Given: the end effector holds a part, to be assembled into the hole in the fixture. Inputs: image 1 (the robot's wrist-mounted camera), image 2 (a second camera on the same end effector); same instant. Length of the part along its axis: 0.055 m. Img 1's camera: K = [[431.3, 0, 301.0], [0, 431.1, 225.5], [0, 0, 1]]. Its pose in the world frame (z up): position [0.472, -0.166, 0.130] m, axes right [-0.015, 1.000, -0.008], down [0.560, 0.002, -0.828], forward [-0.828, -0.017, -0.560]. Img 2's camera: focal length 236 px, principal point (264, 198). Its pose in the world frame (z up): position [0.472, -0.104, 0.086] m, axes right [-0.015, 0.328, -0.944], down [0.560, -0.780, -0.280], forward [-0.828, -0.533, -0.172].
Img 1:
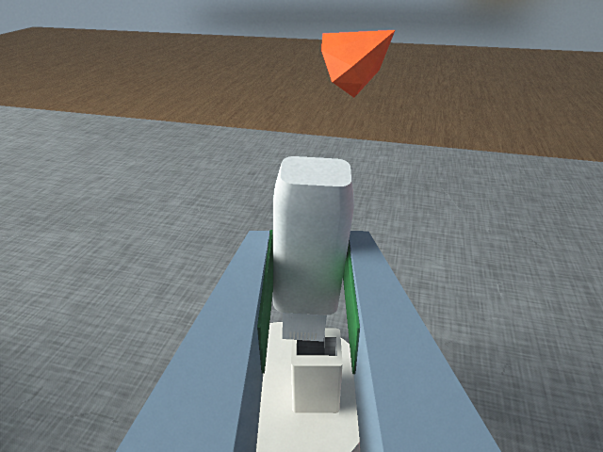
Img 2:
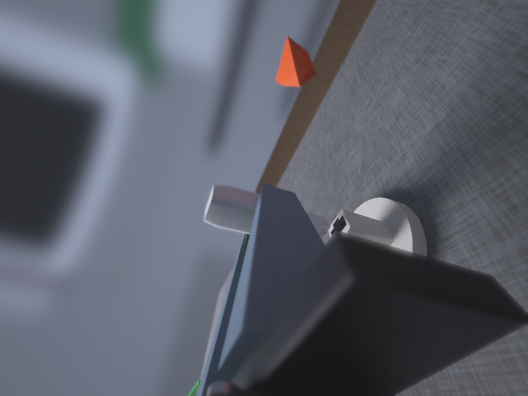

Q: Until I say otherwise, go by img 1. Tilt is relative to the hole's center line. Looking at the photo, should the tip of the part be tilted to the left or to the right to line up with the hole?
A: To the right.

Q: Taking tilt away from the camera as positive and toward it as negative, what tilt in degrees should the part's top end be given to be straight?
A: +7°
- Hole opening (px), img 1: (316, 346)
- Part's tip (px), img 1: (303, 330)
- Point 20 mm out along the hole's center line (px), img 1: (317, 296)
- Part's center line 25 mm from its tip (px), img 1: (307, 271)
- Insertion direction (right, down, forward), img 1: [0.01, 0.83, 0.56]
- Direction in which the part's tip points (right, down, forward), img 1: [-0.04, 0.75, 0.66]
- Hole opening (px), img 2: (338, 228)
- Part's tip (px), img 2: (322, 230)
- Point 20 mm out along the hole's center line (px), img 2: (299, 217)
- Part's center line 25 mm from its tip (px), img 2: (275, 219)
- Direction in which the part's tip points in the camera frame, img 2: [0.92, 0.25, 0.30]
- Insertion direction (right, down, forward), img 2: [0.94, 0.28, 0.17]
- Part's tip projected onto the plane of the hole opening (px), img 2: (334, 234)
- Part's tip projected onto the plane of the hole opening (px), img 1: (303, 345)

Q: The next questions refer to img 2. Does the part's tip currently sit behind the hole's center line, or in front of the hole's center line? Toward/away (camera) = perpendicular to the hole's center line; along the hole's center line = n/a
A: Behind

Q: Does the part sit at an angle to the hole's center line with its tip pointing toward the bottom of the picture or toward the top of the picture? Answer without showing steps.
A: Up

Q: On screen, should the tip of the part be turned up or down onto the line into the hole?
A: down
